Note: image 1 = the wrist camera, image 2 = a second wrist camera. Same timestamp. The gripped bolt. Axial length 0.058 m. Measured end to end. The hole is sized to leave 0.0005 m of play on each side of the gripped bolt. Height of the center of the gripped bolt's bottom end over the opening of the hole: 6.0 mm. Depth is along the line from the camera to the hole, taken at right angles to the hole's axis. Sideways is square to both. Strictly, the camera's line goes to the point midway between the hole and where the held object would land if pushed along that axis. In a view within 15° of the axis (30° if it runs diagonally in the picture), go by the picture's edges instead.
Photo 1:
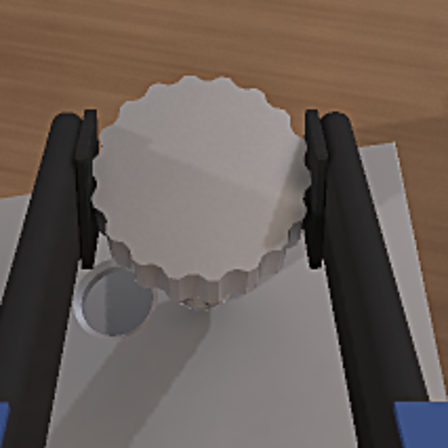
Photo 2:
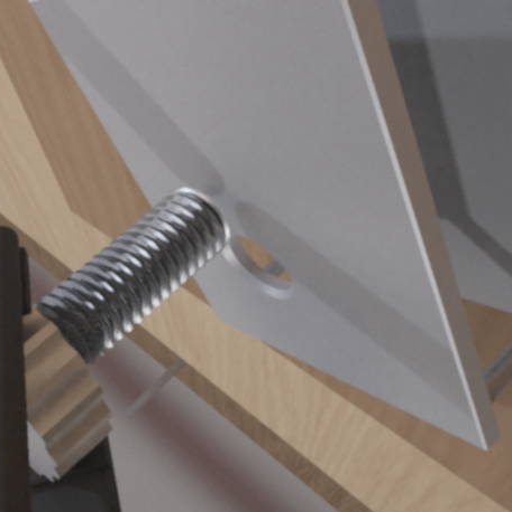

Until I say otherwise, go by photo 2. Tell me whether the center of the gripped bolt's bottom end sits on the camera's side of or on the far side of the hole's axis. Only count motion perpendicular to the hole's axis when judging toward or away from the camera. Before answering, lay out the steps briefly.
Photo 2: tip at (200, 217), hole at (256, 266)
Photo 1: tip at (201, 276), hole at (115, 297)
Let g be the gap along the axis, d the offset away from photo 2's camera, and s the offset downward in photo 2
s ≈ -15.5 mm
In photo 2 it looks -0.1 mm out along the axis: 0.92 g + 0.38 d + 0.02 s = -0.1
In photo 1 it looks -6.5 mm out along the axis: 0.46 g + 0.87 d - 0.2 s = -6.5
Solving: g = 6.1 mm, d = -14.3 mm
So: camera's side

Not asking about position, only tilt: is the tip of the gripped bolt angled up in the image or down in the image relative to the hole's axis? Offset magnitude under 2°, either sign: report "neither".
down

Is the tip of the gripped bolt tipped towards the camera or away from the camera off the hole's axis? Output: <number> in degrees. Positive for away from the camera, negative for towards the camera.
12
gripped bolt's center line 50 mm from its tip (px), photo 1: (201, 191)
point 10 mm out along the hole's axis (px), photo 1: (104, 280)
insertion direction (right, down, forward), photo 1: [0.17, 0.58, 0.79]
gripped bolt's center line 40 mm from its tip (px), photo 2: (58, 338)
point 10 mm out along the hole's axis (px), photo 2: (224, 297)
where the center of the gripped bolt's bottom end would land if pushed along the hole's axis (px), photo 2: (221, 197)
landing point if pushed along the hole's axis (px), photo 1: (205, 287)

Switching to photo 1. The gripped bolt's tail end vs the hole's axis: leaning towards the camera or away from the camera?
towards

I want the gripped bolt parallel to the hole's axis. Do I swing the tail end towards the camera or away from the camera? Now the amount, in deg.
away, 10°
